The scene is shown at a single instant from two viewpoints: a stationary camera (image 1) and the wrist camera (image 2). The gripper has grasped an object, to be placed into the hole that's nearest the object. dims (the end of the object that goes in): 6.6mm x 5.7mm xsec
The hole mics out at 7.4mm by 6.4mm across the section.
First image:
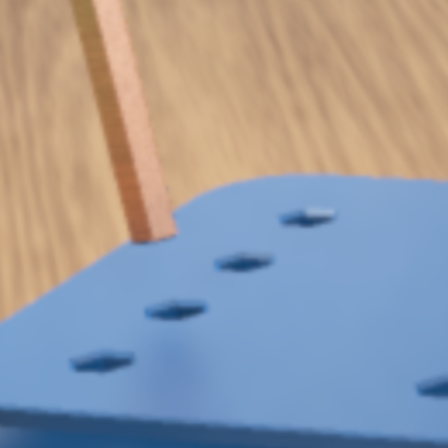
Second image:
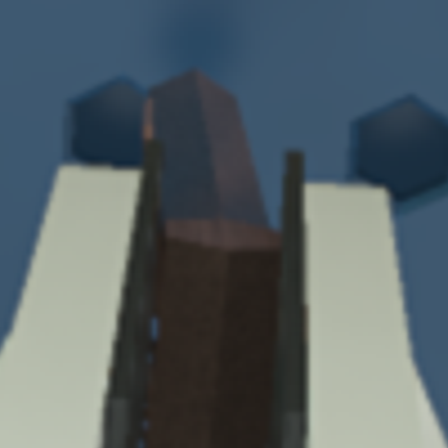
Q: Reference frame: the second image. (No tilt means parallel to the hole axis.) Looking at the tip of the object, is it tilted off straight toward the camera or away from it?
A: Away

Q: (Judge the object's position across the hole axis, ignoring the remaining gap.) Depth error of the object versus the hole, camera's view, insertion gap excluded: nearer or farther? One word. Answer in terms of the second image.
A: nearer

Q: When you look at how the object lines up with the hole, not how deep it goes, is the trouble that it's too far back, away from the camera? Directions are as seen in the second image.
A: No

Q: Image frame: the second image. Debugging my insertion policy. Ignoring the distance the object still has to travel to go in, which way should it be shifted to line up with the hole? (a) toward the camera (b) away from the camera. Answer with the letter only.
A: b

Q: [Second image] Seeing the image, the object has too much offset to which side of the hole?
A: The right

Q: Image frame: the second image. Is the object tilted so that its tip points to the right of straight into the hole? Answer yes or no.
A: no

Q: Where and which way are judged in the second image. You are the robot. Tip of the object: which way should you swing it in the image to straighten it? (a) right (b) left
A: a

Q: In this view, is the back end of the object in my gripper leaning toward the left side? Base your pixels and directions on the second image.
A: No
